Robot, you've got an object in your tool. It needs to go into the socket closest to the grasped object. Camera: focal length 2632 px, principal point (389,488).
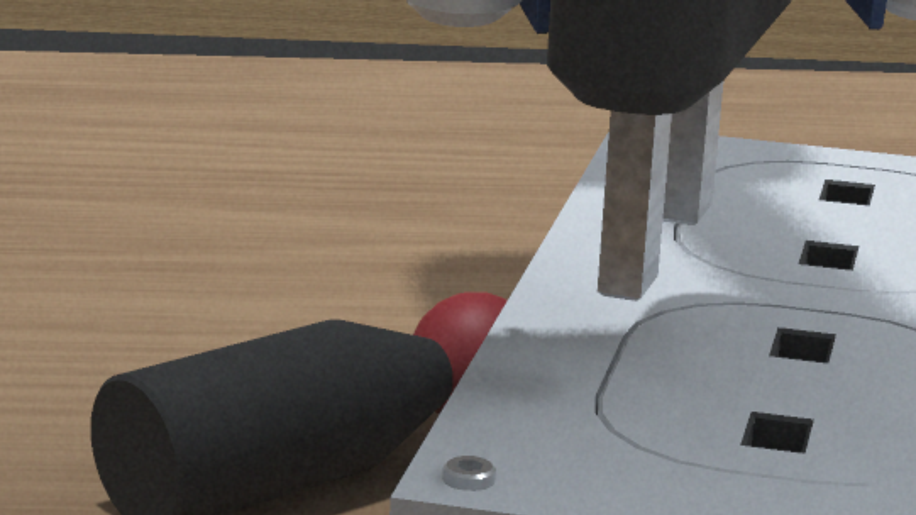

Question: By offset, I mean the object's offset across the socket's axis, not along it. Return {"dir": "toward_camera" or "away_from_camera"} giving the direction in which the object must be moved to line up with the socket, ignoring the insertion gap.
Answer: {"dir": "toward_camera"}
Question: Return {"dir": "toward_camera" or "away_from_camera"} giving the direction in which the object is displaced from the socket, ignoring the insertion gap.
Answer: {"dir": "away_from_camera"}
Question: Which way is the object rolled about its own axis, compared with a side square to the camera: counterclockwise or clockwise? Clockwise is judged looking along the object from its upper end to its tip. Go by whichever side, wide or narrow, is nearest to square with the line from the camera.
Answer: clockwise
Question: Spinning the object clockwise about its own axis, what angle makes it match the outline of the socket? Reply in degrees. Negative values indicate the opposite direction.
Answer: -5
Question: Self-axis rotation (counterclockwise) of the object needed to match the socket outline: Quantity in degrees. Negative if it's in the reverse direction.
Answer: 5
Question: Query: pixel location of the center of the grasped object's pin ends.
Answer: (656,250)
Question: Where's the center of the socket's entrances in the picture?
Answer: (790,386)
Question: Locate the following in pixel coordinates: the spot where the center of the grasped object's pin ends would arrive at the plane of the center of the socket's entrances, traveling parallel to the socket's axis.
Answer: (648,358)
